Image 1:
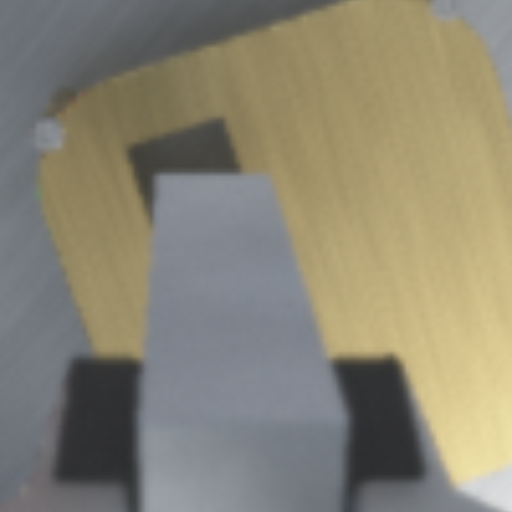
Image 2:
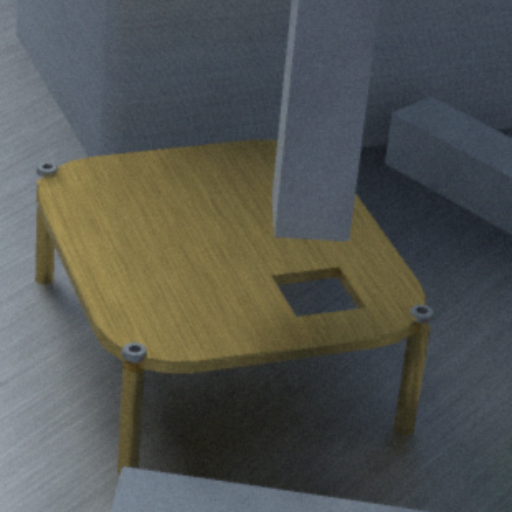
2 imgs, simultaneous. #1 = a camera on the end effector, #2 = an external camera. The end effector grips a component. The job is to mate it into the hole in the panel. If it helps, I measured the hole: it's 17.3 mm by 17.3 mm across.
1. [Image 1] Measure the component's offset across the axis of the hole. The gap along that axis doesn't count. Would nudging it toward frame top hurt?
No
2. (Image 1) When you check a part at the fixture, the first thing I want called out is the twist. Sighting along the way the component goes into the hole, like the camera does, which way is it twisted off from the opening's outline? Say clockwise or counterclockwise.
clockwise
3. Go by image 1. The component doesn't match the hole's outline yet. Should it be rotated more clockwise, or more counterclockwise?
It should be rotated more counterclockwise.
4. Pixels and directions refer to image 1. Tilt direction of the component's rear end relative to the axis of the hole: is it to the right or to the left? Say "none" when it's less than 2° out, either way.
none
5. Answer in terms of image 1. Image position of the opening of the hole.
(189, 180)
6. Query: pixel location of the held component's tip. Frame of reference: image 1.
(213, 226)
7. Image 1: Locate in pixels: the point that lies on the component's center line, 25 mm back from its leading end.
(218, 275)
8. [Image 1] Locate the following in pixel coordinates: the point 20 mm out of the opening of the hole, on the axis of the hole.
(190, 210)
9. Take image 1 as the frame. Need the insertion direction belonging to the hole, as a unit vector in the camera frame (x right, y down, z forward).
[-0.02, -0.05, 1.00]
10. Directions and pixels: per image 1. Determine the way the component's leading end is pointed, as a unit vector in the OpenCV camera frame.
[-0.02, -0.05, 1.00]
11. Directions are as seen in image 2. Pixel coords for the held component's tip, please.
(309, 220)
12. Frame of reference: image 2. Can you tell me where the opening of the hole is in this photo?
(318, 291)
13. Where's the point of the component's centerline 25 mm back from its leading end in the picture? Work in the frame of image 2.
(320, 126)
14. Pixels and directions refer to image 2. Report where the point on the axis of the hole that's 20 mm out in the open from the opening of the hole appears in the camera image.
(326, 219)
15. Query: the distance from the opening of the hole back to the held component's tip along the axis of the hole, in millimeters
17.5
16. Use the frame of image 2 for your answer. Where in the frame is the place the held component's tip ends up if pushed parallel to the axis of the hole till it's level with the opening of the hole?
(302, 282)
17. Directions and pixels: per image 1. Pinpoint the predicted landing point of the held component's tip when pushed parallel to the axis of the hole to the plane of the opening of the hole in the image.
(210, 199)
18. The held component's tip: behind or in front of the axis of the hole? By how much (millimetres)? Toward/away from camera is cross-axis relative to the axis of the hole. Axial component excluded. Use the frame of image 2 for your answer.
2.9 mm behind
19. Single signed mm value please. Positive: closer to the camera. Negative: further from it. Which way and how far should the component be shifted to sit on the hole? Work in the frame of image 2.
2.9
